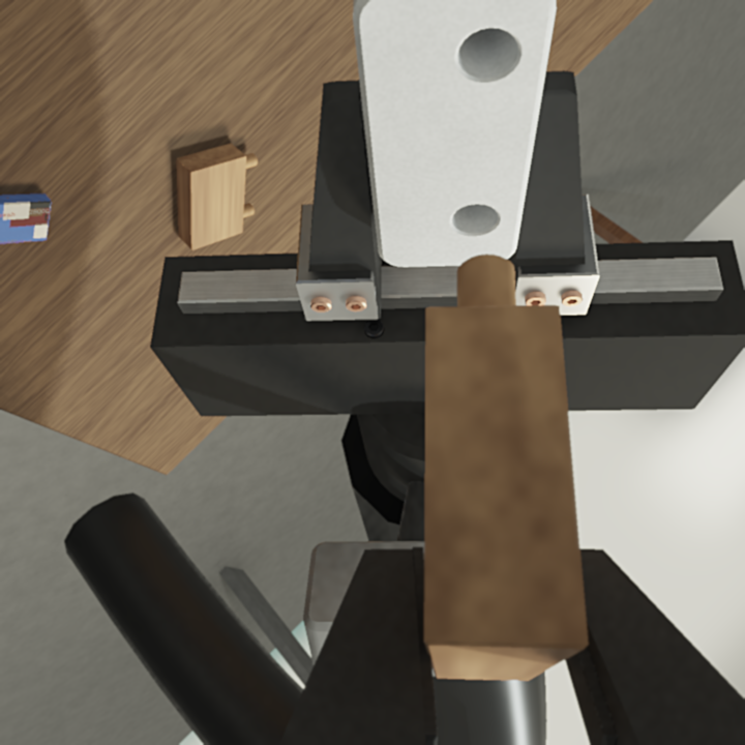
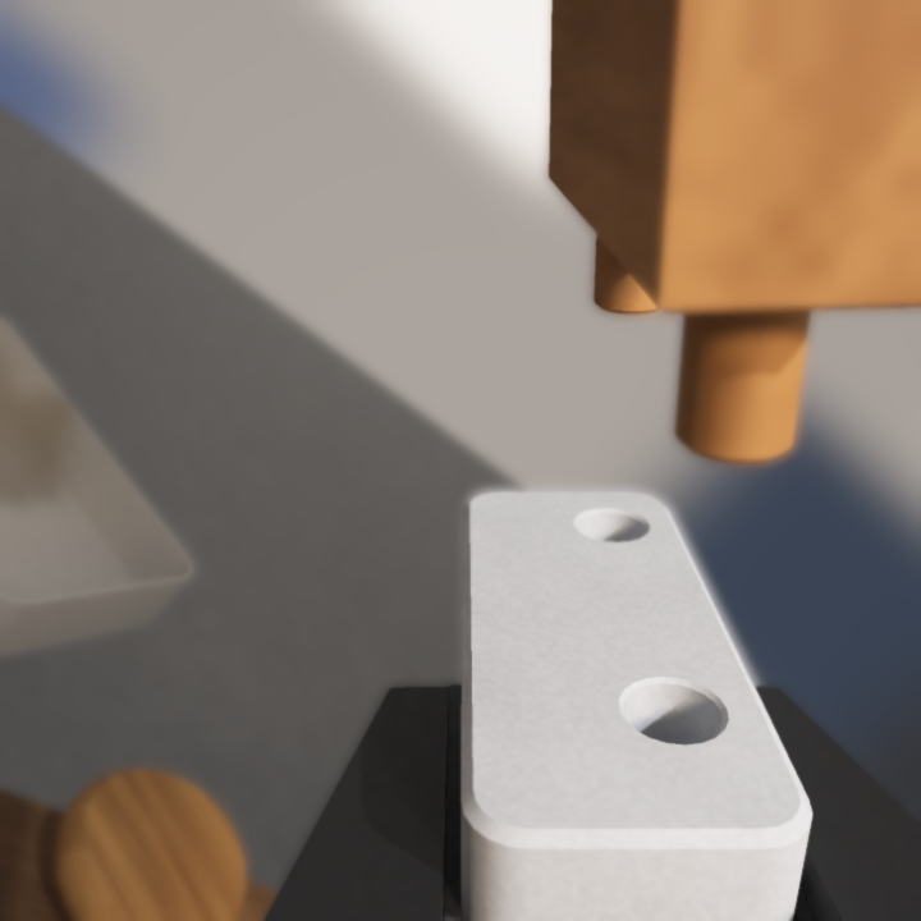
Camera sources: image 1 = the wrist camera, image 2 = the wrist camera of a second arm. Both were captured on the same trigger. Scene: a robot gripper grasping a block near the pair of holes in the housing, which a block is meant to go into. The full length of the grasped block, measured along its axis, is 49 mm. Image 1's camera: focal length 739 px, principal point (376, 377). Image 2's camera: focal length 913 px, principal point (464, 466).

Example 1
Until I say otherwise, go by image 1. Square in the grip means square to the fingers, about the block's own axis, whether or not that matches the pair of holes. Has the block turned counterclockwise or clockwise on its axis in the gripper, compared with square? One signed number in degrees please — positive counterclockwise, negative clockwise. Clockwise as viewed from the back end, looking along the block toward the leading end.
+4

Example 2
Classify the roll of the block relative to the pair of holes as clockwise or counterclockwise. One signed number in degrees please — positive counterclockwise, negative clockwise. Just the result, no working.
+1

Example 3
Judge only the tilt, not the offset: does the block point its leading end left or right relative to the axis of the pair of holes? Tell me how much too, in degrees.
1 degree right

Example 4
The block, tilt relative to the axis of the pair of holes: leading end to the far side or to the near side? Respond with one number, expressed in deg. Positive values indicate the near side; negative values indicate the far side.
+1

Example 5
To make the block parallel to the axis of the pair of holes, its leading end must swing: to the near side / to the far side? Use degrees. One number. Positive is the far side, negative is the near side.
+1

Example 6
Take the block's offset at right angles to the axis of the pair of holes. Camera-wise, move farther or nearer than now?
Nearer

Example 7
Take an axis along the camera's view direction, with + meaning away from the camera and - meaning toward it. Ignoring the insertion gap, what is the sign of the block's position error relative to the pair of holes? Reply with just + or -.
+

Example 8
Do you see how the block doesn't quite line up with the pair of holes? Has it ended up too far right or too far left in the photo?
It's ended up too far left.

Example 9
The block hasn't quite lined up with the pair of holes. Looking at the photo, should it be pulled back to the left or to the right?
It should be pulled back to the right.
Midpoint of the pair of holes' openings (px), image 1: (480, 149)
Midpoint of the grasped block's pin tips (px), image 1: (480, 332)
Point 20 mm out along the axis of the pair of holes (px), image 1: (487, 250)
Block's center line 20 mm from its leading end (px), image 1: (484, 454)
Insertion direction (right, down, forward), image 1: [0.01, -0.89, 0.45]
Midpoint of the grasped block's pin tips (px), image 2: (669, 361)
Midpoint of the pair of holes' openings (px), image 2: (637, 600)
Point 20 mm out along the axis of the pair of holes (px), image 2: (652, 422)
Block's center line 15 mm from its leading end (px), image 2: (683, 175)
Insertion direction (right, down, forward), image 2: [0.00, 0.92, 0.39]
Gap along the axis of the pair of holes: 28.8 mm
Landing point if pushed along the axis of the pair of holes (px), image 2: (643, 650)
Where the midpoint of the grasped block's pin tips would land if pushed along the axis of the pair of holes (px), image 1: (472, 188)

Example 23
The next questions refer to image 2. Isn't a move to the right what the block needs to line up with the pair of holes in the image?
No

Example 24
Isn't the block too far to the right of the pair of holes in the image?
Yes
